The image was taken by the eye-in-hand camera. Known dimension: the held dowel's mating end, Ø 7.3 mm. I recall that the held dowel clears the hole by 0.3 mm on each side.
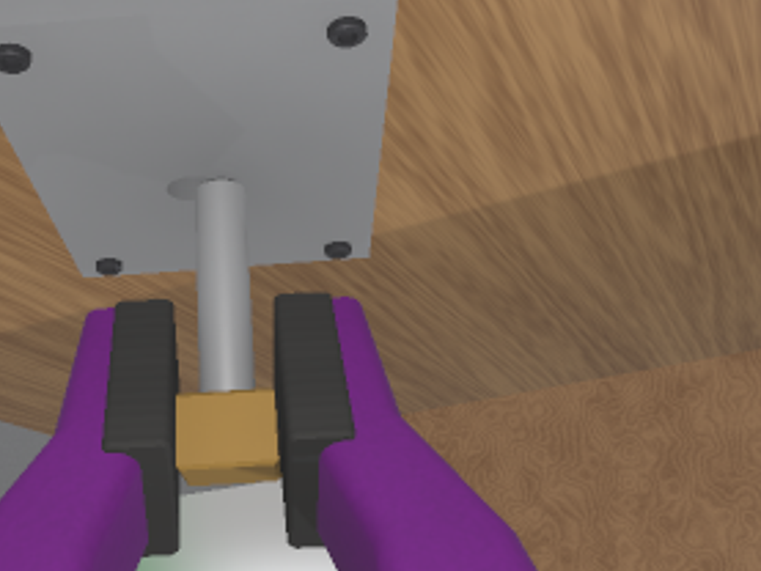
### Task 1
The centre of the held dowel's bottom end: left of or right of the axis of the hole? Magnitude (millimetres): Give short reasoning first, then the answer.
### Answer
Tip at (219,185), hole at (193,189)
Gap along the axis ≈ 0.2 mm
Pushed straight in, it lands at (219,184)
Its miss has a component of 26.3 px right
Scale that way ≈ 6.86 px/mm
Offset = 26.3 / 6.86 = 3.8 mm
Answer: 3.8 mm right

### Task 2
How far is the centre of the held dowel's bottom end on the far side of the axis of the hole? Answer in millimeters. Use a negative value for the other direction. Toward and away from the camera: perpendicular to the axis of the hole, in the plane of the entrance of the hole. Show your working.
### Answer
Tip at (219,185), hole at (193,189)
Gap along the axis ≈ 0.2 mm
Pushed straight in, it lands at (219,184)
Its miss has a component of 3.4 px closer to the camera
Scale that way ≈ 3.12 px/mm
Offset = 3.4 / 3.12 = 1.1 mm
Answer: -1.1

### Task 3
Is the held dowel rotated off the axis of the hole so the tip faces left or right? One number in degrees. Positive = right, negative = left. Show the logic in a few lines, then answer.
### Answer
Tip at (219,185)
30 mm back along its center line: (227,394)
If it were straight, that would be at (228,393)
The difference has a component of 0.7 px left
At about 7.72 px/mm, that's 0.7 / 7.72 = 0.1 mm
Its tail end leans asin(0.1 / 30) = 0° that way
Answer: 0
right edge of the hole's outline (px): (220,188)
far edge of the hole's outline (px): (194,200)
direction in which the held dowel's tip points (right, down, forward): [-0.05, -0.86, 0.51]
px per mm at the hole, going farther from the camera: 3.1
